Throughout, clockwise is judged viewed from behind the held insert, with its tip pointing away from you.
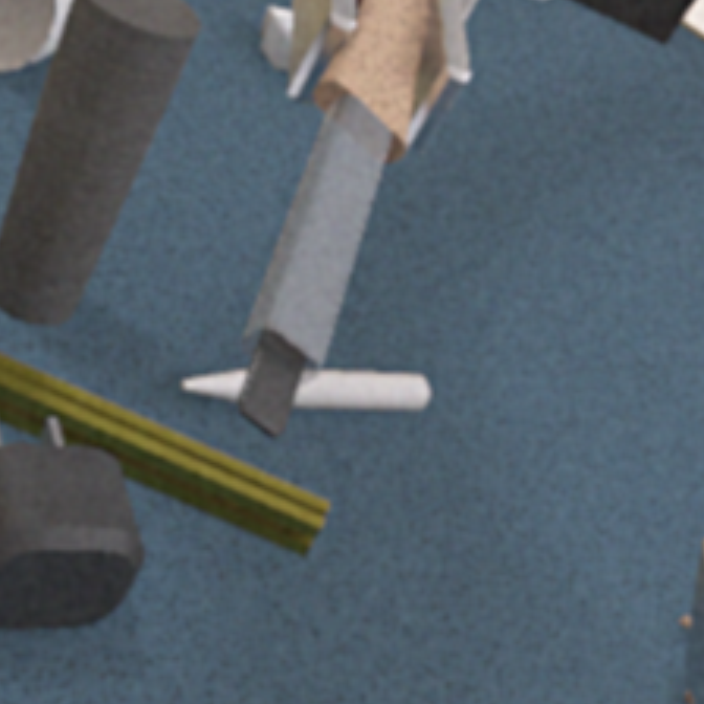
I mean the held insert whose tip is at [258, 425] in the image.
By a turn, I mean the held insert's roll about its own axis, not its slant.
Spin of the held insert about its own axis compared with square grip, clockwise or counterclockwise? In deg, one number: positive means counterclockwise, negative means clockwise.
+17.2
